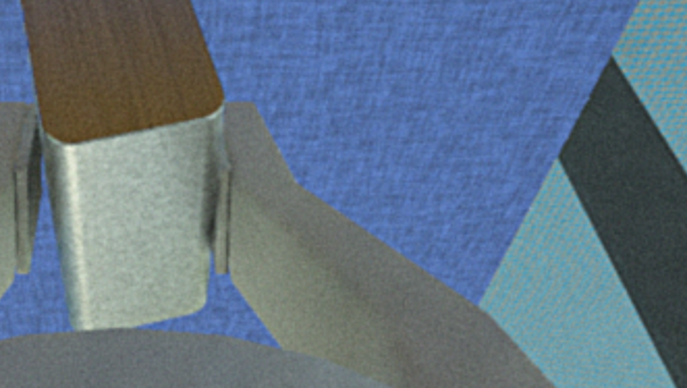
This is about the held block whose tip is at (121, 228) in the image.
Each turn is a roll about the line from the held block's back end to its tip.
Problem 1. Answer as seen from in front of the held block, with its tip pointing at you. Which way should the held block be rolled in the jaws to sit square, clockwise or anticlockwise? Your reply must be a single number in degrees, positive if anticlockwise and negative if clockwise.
+12

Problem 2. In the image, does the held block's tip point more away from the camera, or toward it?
away
